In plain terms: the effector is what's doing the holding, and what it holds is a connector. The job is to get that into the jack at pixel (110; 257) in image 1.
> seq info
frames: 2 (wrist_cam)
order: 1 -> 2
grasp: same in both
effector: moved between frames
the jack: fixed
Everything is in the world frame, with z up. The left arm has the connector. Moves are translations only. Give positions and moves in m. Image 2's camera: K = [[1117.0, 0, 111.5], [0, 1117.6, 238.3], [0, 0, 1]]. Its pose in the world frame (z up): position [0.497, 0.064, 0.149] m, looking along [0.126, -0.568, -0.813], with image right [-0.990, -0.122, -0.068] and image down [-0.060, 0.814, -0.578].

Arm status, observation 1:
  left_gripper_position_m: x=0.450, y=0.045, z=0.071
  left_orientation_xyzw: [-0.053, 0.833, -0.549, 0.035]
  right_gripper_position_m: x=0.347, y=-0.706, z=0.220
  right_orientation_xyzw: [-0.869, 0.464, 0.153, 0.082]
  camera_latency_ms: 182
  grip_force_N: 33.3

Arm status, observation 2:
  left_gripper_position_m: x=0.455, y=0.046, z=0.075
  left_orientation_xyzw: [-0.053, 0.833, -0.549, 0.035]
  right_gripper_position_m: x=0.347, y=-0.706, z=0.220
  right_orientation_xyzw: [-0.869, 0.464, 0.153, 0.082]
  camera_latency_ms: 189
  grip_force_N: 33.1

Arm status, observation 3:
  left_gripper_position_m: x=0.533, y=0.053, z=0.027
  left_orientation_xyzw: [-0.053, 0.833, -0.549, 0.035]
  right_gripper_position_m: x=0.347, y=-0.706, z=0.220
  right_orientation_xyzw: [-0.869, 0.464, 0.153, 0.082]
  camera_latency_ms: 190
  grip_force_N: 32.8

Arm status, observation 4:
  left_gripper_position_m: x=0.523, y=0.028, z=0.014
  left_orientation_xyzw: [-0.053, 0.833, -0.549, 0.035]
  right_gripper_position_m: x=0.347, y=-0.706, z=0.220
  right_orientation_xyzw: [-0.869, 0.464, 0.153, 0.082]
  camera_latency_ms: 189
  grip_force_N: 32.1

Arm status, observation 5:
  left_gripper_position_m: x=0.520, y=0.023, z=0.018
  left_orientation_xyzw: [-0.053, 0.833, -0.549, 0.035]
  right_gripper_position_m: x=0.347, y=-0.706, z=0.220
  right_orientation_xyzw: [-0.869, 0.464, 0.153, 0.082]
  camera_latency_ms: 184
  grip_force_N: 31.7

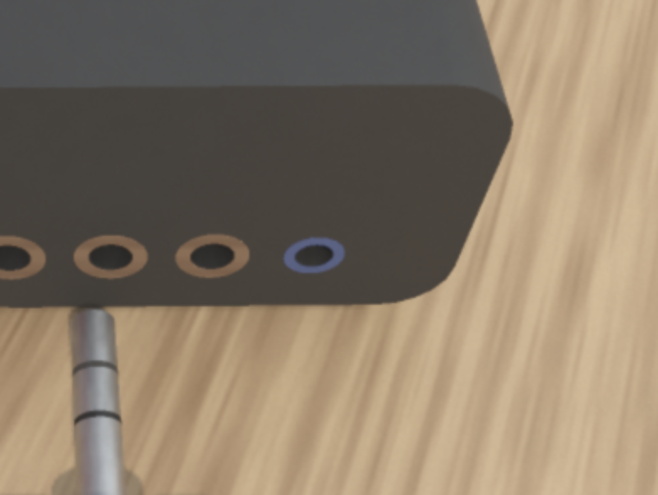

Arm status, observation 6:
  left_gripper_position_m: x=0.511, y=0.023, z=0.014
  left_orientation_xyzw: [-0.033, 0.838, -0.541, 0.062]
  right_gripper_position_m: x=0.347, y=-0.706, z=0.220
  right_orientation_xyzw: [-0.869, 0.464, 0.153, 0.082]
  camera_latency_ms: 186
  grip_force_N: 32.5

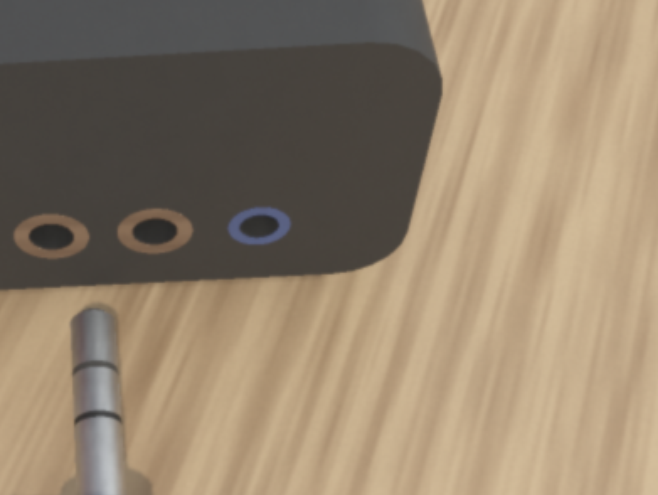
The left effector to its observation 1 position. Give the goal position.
x=0.450, y=0.045, z=0.071
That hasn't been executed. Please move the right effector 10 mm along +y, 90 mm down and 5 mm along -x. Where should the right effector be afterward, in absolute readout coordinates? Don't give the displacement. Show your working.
Now at x=0.347, y=-0.706, z=0.220
Move by x=-0.005, y=0.010, z=-0.090
x: 0.347 - 0.005 = 0.342
y: -0.706 + 0.010 = -0.696
z: 0.220 - 0.090 = 0.130
Answer: x=0.342, y=-0.696, z=0.130
